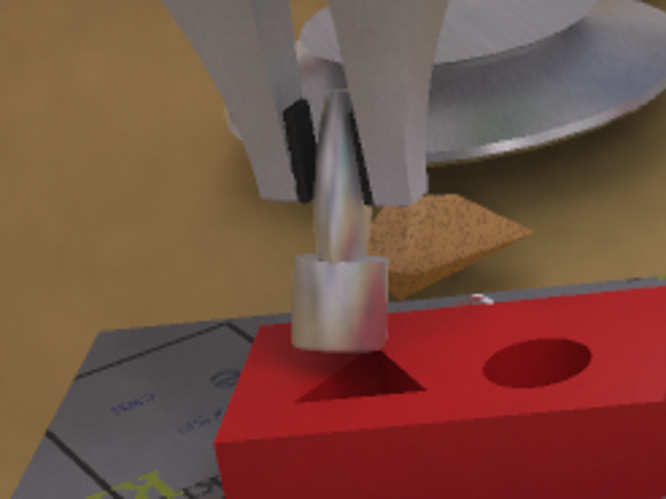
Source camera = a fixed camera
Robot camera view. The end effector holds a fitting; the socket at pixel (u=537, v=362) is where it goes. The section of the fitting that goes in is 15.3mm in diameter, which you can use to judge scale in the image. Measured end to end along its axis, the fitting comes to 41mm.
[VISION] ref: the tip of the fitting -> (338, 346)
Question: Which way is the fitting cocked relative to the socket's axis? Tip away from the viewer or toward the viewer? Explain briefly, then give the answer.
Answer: If it were straight, the fitting would be seen about 65° from end-on
It's seen about 83° from end-on
Its tail end leans 83 - 65 = 18° away from the viewer, so its tip points toward the viewer
So: toward
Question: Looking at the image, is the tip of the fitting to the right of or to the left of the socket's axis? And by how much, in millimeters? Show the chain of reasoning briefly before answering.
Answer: Tip at (338, 346), socket at (537, 362)
Gap along the axis ≈ 3.0 mm
Pushed straight in, it lands at (341, 362)
Its miss has a component of 193.0 px to the left
Scale that way ≈ 6.27 px/mm
Offset = 193.0 / 6.27 = 30.8 mm
So: 30.8 mm left
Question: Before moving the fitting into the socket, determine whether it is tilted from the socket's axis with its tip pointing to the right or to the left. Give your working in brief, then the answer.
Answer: Tip at (338, 346)
30 mm back along its center line: (344, 160)
If it were straight, that would be at (306, 175)
The difference has a component of 38.6 px to the right
At about 6.34 px/mm, that's 38.6 / 6.34 = 6.1 mm
Its tail end leans asin(6.1 / 30) = 12° that way, so its tip points to the left
So: left
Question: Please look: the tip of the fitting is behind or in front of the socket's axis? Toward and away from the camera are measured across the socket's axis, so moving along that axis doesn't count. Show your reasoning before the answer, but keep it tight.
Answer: Tip at (338, 346), socket at (537, 362)
Gap along the axis ≈ 3.0 mm
Pushed straight in, it lands at (341, 362)
Its miss has a component of 33.6 px away from the viewer
Scale that way ≈ 2.69 px/mm
Offset = 33.6 / 2.69 = 12.5 mm
So: behind
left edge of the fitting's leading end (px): (293, 345)
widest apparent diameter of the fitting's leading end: 90 px
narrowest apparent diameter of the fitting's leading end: 11 px
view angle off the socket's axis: 64 degrees
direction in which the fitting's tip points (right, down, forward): [-0.04, 1.00, 0.06]
